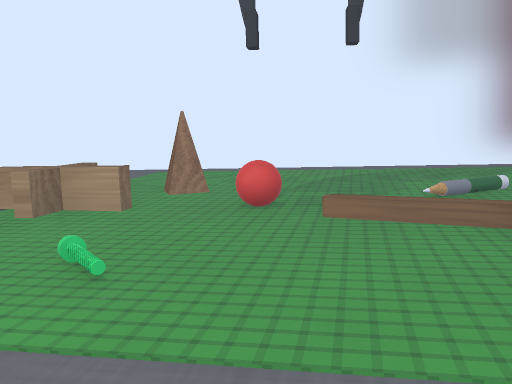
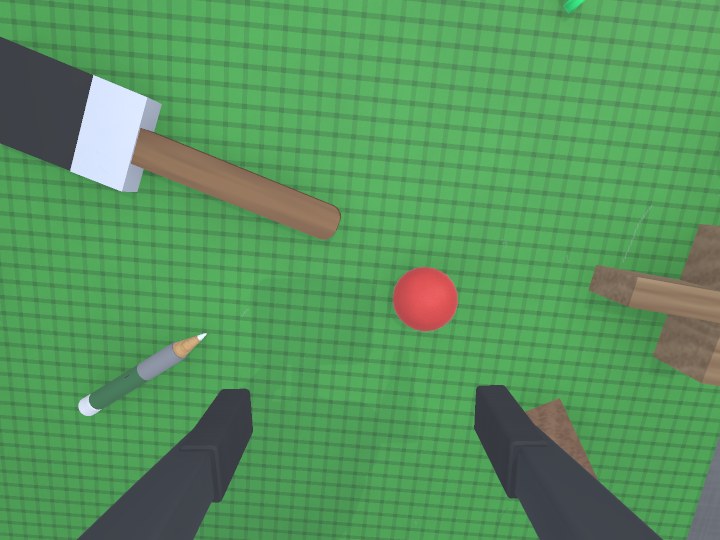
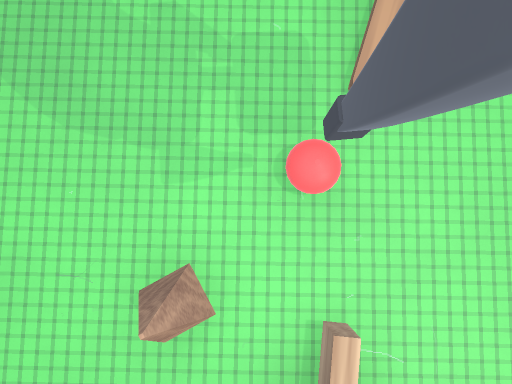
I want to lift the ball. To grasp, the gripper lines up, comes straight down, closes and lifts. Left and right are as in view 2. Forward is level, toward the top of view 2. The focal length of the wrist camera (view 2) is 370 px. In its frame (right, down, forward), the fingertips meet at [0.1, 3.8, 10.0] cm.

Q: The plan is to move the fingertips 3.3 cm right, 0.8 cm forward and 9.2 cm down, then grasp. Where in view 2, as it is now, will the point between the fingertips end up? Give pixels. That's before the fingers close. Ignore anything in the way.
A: [426, 292]

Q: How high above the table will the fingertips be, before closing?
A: 1.8 cm

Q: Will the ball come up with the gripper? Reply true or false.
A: true

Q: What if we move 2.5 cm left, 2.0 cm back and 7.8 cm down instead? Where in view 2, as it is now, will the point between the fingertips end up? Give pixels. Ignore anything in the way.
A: [310, 355]

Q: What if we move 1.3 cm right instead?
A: [410, 409]

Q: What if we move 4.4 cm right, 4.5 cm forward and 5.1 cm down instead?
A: [476, 226]

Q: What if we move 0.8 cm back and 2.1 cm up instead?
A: [363, 496]

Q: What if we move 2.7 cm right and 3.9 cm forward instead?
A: [471, 269]

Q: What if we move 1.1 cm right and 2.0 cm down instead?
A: [396, 372]
